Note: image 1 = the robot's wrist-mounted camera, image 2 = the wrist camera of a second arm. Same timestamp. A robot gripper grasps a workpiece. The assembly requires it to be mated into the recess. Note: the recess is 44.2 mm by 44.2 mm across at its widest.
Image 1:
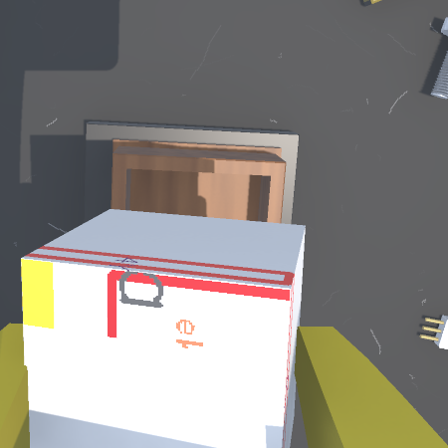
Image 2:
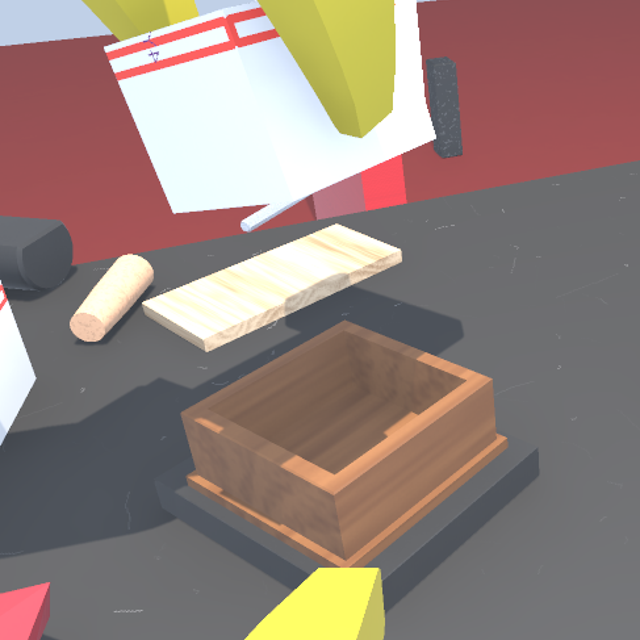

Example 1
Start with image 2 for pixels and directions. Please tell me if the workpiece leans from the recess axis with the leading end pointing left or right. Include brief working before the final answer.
Leading end at x=306, y=175
30 mm back along its center line: x=255, y=35
If it were straight, that would be at x=282, y=34
The difference has a component of 27.4 px left
At about 5.13 px/mm, that's 27.4 / 5.13 = 5.3 mm
Its back end leans asin(5.3 / 30) = 10° that way, so its leading end points right
So: right

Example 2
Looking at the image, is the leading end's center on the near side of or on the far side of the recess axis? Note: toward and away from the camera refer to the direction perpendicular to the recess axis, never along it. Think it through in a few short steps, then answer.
Image 2: leading end at x=306, y=175, recess at x=339, y=394
Image 1: leading end at x=200, y=311, recess at x=195, y=241
Let g be the gap along the axis, d the offset away from image 2's camera, and s the offset to the right in image 2
s ≈ 0.8 mm
In image 2 it looks 47.8 mm out along the axis: 0.84 g + 0.55 d = 47.8
In image 1 it looks 14.6 mm out along the axis: 0.29 g - 0.71 d - 0.65 s = 14.6
Solving: g = 55.9 mm, d = 1.5 mm
So: far side

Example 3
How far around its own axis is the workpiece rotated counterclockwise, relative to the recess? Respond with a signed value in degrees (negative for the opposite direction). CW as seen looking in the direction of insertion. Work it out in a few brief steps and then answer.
Across its leading end, its midline runs from x=229, y=208 to x=373, y=147
Matched to the recess, that would run from x=227, y=208 to x=374, y=147
So it's rolled about 2° counterclockwise
So: 2

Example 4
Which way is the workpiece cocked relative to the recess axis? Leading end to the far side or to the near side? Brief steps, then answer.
If it were straight, the workpiece would be seen about 70° from end-on
It's seen about 82° from end-on
Its back end leans 82 - 70 = 12° to the far side, so its leading end points to the near side
So: near side

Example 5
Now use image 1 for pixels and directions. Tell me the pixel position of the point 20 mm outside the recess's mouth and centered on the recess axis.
x=197, y=262

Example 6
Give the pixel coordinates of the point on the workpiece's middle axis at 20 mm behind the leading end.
x=174, y=355

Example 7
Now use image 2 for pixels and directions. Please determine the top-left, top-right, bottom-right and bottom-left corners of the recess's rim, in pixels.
x=207, y=408, x=343, y=330, x=467, y=380, x=334, y=475

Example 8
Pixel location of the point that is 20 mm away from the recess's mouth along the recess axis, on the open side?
x=327, y=324

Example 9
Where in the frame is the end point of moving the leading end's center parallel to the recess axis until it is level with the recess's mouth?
x=342, y=390

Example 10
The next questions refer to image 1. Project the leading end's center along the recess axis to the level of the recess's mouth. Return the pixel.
x=193, y=237
